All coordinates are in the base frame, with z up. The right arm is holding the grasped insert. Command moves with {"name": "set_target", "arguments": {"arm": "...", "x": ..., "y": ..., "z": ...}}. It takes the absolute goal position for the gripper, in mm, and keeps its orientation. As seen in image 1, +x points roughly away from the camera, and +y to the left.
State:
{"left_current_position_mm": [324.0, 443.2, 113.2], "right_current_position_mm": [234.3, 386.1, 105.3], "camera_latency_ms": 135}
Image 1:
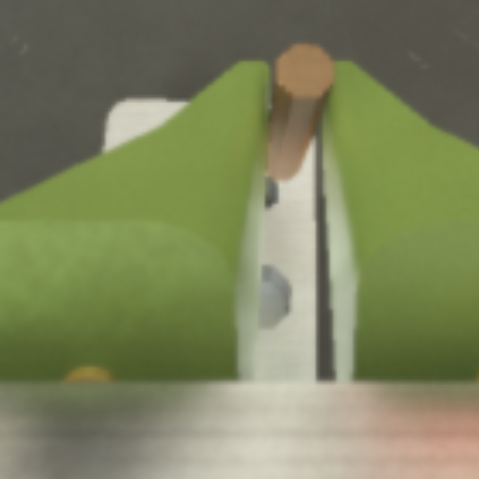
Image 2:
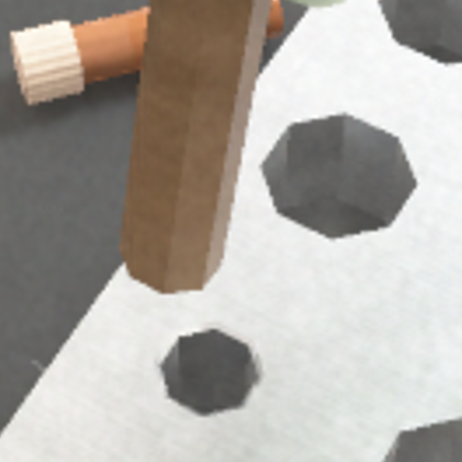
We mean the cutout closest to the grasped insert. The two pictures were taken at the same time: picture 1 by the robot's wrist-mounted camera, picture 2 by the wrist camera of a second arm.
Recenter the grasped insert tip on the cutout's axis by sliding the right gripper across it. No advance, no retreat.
{"name": "set_target", "arguments": {"arm": "right", "x": 233.7, "y": 390.2, "z": 105.3}}
